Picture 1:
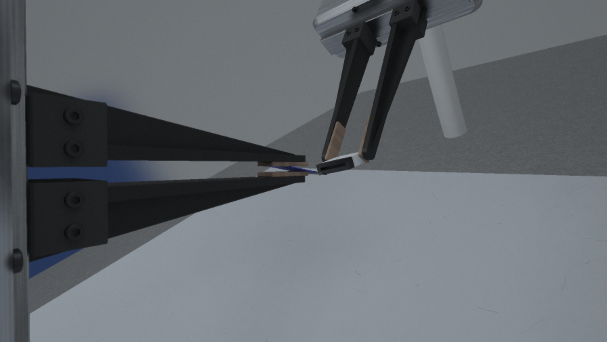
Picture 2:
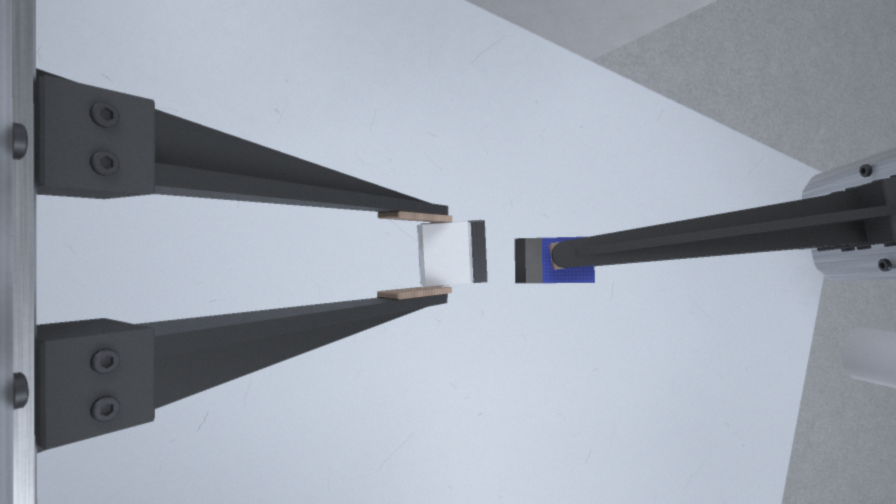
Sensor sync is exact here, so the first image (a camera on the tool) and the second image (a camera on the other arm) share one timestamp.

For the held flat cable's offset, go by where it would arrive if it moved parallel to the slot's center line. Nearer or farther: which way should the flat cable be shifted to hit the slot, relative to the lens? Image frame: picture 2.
Nearer
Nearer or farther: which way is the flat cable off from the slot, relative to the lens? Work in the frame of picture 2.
Farther
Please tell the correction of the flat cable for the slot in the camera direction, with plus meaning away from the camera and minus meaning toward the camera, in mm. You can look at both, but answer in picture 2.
-1 mm
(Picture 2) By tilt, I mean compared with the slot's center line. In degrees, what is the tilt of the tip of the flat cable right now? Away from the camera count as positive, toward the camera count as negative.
+22°
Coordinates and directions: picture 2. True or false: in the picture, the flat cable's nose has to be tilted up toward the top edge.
False
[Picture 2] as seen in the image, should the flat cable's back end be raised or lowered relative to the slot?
it should be raised.
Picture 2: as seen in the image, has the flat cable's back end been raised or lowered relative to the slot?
it's been lowered.
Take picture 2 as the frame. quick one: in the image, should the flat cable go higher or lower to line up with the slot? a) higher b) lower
a
